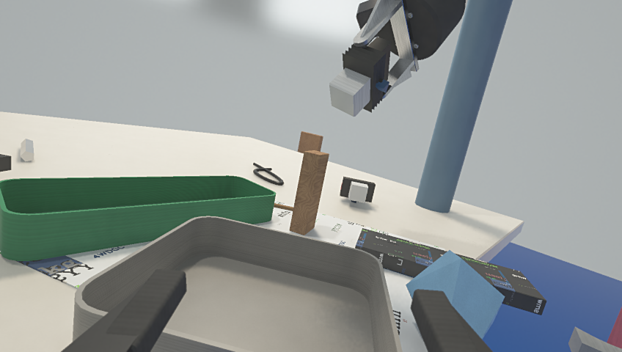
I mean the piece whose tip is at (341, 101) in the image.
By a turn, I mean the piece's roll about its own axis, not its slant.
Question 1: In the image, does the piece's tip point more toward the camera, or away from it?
Toward
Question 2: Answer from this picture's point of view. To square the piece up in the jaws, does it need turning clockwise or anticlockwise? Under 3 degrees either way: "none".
Anticlockwise
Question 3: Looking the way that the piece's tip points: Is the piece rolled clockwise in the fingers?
No
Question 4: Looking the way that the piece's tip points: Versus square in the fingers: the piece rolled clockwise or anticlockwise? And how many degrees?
16 degrees anticlockwise
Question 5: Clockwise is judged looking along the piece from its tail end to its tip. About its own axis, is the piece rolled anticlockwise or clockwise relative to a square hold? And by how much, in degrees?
16 degrees anticlockwise
